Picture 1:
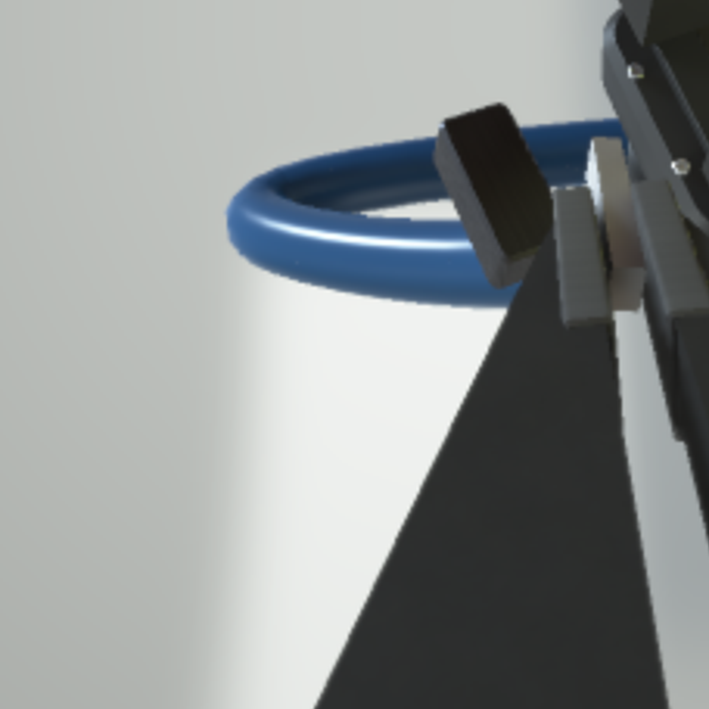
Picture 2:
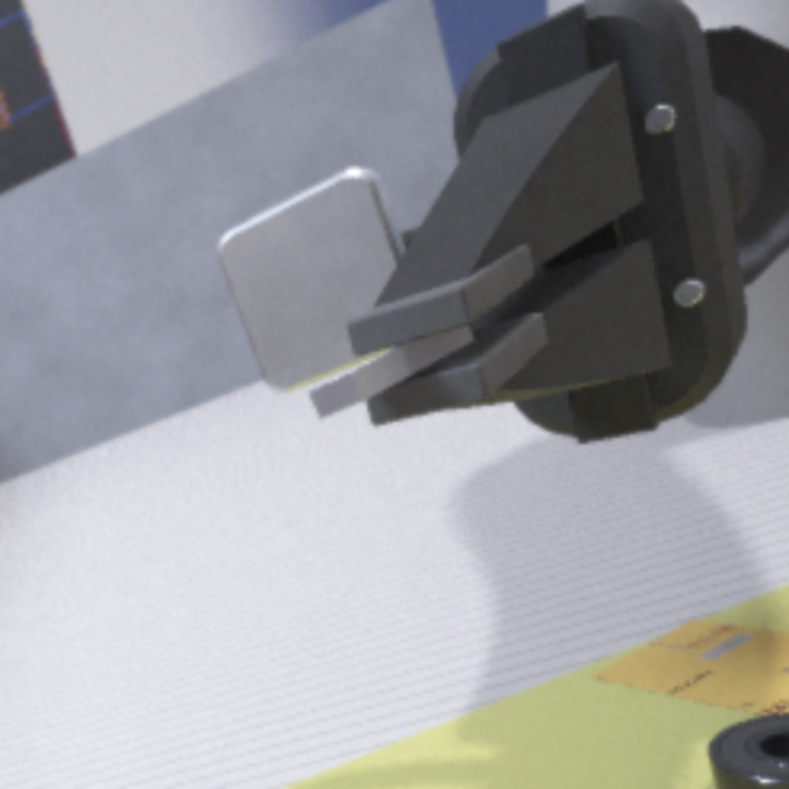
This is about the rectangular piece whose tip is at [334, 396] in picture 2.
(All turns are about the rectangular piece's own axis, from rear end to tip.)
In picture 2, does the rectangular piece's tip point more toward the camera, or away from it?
toward
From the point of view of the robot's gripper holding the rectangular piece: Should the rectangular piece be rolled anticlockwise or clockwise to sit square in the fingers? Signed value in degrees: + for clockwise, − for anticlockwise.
-10.5
